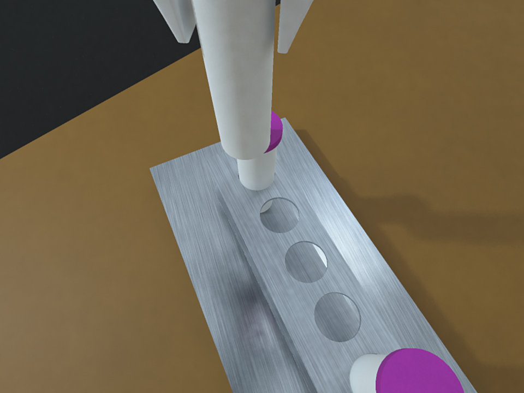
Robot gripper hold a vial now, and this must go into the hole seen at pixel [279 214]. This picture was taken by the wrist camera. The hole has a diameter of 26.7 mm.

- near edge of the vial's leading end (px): [244, 158]
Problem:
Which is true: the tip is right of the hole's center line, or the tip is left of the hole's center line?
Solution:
left
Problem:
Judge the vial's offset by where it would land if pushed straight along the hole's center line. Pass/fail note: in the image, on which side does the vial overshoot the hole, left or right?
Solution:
Left
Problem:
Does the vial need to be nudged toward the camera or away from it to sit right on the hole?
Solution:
Toward it
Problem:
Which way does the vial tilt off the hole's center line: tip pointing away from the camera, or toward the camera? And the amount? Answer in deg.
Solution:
2 deg away
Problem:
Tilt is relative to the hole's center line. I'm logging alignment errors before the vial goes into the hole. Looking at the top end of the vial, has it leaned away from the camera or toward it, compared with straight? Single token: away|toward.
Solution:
toward
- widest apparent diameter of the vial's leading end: 44 px
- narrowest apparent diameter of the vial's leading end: 35 px
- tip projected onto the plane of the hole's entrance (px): [249, 191]
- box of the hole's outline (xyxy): [259, 197, 299, 233]
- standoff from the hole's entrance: 56 mm
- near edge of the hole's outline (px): [279, 233]
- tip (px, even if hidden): [245, 140]
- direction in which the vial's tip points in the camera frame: [0.01, 0.43, 0.90]
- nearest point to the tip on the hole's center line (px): [286, 168]
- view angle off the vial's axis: 37 deg
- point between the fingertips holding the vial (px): [235, 37]
